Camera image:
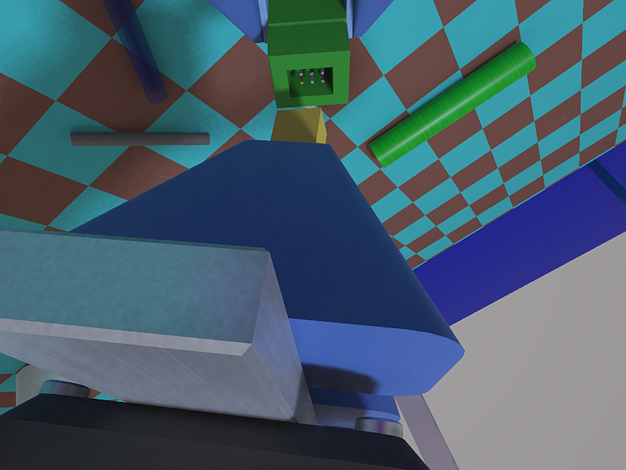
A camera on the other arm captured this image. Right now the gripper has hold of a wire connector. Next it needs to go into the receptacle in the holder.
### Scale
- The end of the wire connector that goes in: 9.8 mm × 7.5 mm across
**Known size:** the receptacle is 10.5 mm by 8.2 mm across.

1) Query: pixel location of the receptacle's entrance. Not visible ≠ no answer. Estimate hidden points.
(310, 82)
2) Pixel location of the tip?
(302, 121)
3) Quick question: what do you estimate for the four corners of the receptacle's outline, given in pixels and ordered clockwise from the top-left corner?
(286, 70), (333, 67), (333, 94), (290, 97)
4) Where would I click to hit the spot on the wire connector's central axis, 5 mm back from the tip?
(299, 137)
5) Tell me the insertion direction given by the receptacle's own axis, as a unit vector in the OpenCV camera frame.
[-0.04, -0.90, 0.44]
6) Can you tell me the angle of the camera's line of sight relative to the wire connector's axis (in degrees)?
44 deg
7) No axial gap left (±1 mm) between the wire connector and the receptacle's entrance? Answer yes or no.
no
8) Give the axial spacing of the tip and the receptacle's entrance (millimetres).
11.2 mm
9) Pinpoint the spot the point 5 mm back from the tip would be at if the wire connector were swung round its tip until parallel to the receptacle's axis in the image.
(303, 139)
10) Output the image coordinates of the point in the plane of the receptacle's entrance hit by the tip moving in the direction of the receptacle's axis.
(301, 84)
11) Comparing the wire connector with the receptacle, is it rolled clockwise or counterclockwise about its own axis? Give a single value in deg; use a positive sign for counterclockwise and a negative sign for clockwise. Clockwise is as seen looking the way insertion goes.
8
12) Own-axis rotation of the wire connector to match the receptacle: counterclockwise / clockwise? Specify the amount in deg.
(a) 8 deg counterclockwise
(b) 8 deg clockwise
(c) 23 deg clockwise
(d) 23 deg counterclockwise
b
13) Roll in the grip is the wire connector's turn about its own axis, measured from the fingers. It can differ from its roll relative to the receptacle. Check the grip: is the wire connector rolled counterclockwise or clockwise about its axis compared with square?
counterclockwise
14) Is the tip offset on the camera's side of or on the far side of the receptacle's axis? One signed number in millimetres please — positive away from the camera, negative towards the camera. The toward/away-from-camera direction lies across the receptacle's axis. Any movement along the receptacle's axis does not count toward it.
0.3
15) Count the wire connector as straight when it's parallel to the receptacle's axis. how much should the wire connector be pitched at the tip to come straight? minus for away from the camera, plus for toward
+5°
